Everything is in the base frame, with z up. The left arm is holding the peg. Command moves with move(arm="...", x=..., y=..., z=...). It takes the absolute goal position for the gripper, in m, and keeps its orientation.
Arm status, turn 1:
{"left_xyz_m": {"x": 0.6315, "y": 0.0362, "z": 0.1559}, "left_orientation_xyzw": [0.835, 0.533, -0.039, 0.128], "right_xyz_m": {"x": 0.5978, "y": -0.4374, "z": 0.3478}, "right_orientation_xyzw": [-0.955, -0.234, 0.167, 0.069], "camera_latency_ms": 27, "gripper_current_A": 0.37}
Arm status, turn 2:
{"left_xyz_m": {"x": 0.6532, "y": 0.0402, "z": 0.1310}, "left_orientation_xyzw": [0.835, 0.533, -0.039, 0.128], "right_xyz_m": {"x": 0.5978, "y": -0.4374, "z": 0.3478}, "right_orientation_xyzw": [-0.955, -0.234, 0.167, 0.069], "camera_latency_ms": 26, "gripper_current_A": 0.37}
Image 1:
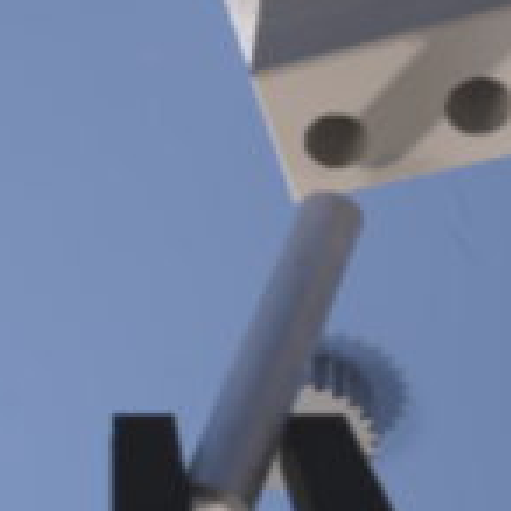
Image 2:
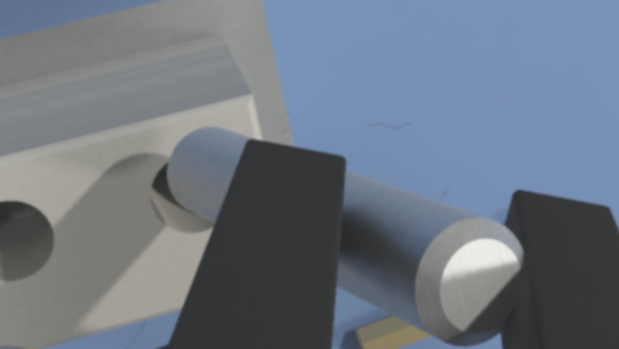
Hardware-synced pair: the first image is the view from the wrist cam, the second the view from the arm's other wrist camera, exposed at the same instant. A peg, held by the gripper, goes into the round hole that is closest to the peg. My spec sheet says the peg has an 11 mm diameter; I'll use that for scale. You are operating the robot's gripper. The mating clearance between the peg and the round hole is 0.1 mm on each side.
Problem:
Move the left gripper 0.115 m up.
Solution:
move(arm="left", x=0.6532, y=0.0402, z=0.2460)
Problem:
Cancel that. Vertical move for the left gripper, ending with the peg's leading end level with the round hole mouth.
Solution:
move(arm="left", x=0.6532, y=0.0402, z=0.1201)
